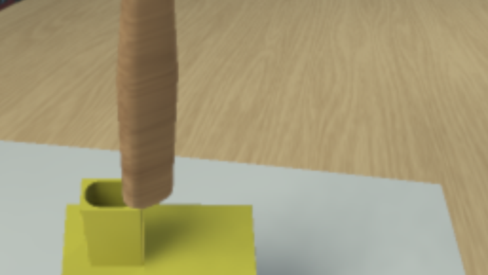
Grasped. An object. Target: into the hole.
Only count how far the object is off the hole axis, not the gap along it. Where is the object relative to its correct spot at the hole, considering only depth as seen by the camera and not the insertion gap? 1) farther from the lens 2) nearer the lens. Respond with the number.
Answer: 2

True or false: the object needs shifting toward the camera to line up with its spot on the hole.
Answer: False

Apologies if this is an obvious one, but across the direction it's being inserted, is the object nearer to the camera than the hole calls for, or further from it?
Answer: nearer

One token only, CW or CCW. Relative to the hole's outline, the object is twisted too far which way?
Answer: CCW

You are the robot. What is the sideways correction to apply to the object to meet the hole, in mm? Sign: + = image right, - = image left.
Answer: -11.0 mm

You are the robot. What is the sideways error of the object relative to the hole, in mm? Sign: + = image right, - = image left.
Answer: +11.0 mm
